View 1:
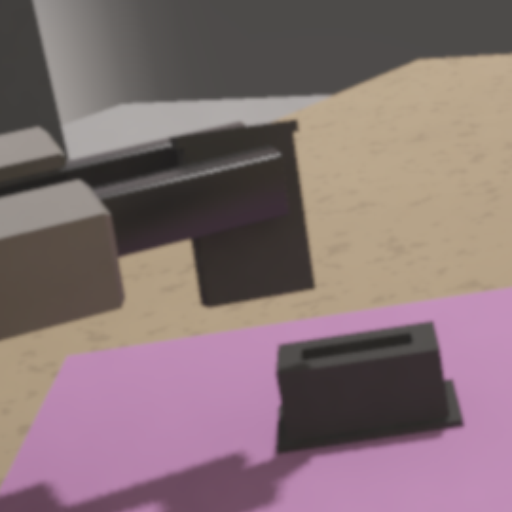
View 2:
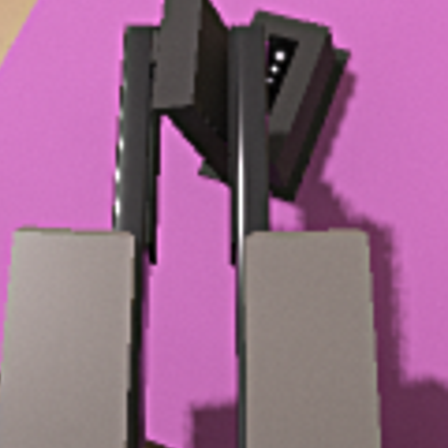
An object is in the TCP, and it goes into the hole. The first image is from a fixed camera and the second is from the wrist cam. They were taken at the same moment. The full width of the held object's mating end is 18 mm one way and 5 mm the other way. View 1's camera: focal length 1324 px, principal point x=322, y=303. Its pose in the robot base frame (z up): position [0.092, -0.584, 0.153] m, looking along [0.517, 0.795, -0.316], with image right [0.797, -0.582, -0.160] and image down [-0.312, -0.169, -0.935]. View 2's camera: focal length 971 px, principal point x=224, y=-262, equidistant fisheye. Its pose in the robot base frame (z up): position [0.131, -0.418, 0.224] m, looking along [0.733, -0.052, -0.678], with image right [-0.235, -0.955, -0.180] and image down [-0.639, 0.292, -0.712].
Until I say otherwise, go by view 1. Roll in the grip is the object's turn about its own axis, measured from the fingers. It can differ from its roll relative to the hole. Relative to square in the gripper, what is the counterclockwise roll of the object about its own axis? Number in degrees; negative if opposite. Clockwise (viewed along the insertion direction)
-3

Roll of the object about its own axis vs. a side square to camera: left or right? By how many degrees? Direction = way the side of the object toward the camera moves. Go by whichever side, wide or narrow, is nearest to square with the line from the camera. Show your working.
Across its tip, its midline runs from x=203, y=307 to x=311, y=288
Square to the camera, that would run from x=202, y=306 to x=314, y=289
So it's rolled about 15° right
Answer: Right, 15°

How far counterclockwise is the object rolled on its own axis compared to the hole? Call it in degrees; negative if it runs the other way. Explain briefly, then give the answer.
Across its tip, its midline runs from x=203, y=307 to x=311, y=288
Matched to the hole, that would run from x=202, y=305 to x=314, y=290
So it's rolled about 20° counterclockwise
Answer: +20

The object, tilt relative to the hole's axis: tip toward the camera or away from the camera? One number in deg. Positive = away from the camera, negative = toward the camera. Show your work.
If it were straight, the object would be seen about 72° from end-on
It's seen about 83° from end-on
Its upper end leans 83 - 72 = 11° away from the camera, so its tip points toward the camera
Answer: -11

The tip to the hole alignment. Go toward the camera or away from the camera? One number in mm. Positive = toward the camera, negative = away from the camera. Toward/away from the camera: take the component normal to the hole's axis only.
-3.3

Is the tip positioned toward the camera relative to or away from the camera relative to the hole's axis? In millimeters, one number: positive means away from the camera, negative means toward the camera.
-3.3

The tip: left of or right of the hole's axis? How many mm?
Left, 14.2 mm

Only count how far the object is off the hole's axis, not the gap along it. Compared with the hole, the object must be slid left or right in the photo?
Right

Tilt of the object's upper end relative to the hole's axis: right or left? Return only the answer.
Right

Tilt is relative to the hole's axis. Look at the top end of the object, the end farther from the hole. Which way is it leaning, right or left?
Right
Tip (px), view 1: x=258, y=297
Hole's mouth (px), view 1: x=356, y=346
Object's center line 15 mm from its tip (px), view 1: x=244, y=204
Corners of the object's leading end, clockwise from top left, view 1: x=200, y=306, x=307, y=287, x=316, y=289, x=207, y=308
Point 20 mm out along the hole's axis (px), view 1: x=337, y=230
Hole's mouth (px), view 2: x=265, y=83
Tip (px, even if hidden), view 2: x=247, y=135
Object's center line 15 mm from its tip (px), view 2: x=211, y=87
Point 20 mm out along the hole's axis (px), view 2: x=246, y=26
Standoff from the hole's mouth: 12.3 mm
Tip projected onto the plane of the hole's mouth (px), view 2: x=259, y=163
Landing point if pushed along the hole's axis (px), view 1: x=271, y=368

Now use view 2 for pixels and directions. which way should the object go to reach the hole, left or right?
right

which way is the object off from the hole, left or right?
left
